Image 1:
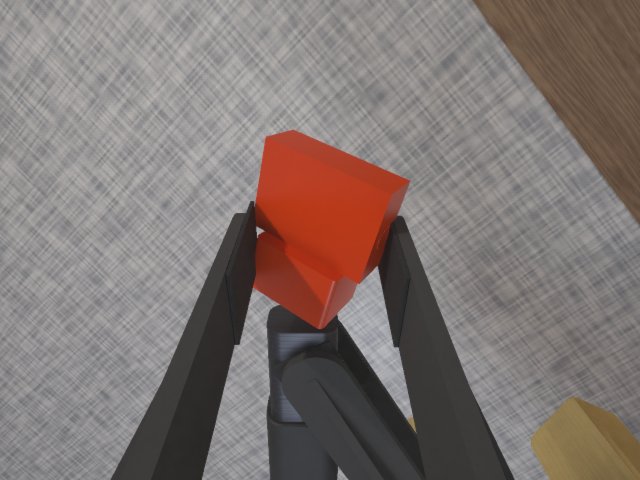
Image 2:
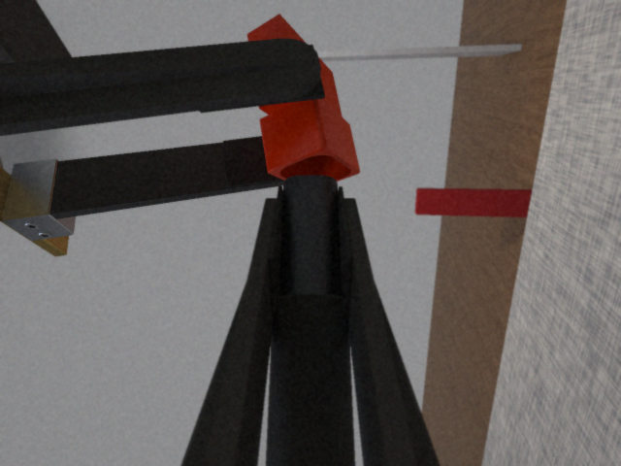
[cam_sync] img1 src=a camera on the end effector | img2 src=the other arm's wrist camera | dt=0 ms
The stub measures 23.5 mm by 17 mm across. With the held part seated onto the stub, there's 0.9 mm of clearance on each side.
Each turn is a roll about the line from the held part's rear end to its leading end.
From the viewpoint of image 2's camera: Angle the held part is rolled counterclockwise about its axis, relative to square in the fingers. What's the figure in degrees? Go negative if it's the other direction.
32
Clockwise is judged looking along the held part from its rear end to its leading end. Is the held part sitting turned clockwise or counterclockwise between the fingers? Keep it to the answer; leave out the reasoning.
clockwise
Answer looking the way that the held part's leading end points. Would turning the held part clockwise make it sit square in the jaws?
no
